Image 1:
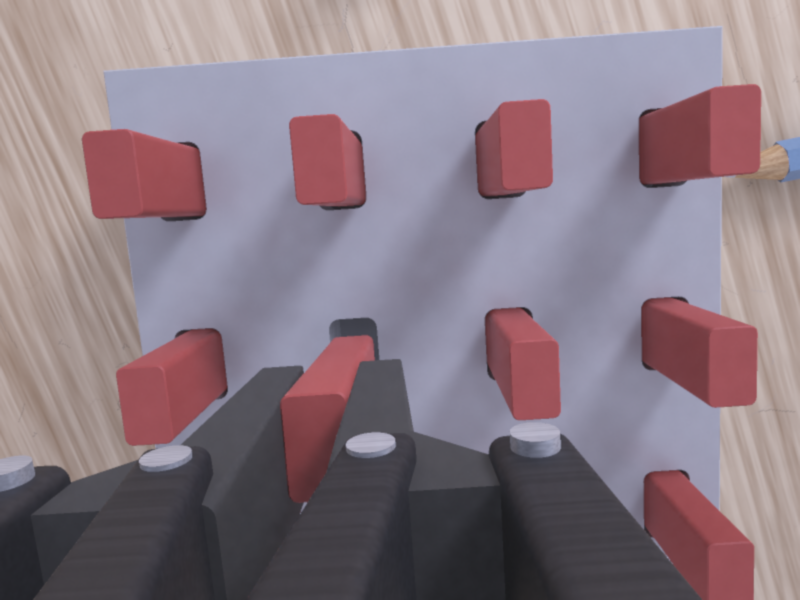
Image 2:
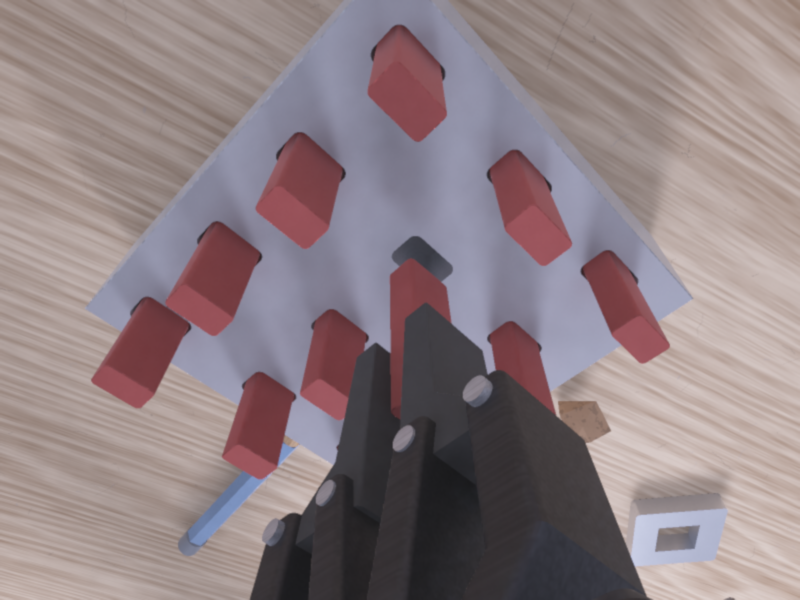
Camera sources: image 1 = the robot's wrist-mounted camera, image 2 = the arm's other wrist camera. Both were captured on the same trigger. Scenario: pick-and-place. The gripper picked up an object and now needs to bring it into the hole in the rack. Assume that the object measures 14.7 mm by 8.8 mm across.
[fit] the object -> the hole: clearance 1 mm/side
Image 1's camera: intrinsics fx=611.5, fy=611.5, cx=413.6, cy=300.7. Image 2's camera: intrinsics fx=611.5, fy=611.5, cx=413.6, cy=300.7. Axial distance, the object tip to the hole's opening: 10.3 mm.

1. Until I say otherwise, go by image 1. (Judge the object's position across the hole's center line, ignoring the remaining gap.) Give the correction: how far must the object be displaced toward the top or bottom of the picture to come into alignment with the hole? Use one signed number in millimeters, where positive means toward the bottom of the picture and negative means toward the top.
-1.0 mm

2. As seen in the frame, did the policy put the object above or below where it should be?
Below

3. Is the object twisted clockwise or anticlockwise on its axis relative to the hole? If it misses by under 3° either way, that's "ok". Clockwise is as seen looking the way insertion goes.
ok

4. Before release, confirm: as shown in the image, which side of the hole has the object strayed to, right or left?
Right

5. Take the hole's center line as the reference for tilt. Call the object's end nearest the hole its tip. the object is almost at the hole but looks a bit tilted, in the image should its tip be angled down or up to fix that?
its tip should be angled up.

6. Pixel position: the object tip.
(354, 370)

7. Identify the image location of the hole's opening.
(355, 354)

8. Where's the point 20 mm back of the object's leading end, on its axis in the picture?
(343, 394)

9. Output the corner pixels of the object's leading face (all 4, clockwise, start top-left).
(330, 337), (372, 334), (377, 403), (336, 406)

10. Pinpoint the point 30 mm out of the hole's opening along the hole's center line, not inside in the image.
(338, 394)

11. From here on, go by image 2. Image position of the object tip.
(418, 282)

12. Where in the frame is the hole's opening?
(422, 263)

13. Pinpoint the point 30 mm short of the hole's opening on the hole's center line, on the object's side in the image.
(424, 327)

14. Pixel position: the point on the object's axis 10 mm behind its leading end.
(420, 304)

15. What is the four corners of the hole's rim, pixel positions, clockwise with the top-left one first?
(388, 256), (415, 232), (456, 269), (429, 291)

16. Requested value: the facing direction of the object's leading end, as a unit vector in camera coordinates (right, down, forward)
[-0.04, -0.60, 0.80]

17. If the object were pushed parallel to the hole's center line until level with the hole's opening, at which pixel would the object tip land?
(418, 262)

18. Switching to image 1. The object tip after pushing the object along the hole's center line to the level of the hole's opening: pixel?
(358, 358)
